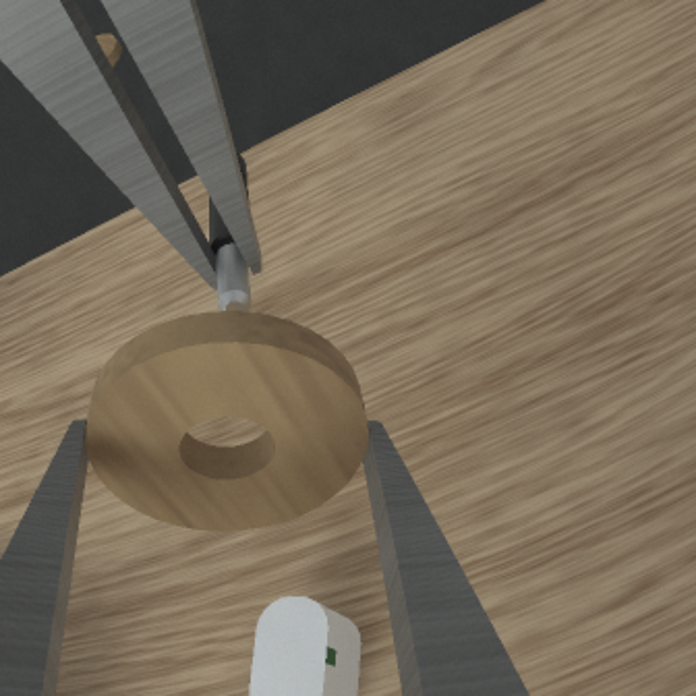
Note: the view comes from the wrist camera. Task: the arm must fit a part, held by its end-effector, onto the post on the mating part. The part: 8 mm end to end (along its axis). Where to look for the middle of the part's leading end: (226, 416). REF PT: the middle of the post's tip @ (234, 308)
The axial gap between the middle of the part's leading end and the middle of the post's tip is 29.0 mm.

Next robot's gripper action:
It's lined up and straight, so push it straight on.

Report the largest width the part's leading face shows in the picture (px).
270

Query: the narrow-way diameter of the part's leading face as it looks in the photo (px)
188

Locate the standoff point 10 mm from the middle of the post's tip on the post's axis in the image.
(236, 340)

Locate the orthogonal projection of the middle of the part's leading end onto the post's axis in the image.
(239, 413)

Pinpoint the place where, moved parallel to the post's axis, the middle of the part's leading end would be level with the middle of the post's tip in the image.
(223, 311)
